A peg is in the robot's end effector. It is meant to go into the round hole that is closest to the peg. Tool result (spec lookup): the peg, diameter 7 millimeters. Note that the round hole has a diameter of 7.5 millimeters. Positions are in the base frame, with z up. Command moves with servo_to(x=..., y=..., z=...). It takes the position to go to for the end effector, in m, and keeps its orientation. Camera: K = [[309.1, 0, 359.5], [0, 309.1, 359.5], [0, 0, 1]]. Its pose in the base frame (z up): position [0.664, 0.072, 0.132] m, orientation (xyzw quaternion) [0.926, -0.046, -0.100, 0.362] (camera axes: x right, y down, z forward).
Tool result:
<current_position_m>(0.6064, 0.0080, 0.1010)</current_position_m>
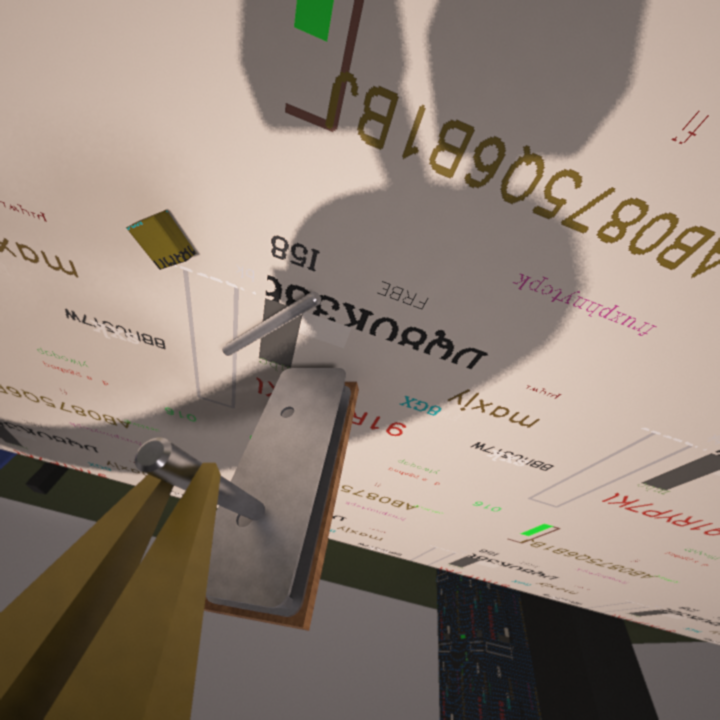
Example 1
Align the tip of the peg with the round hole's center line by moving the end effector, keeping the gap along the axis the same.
servo_to(x=0.6019, y=0.0080, z=0.1034)
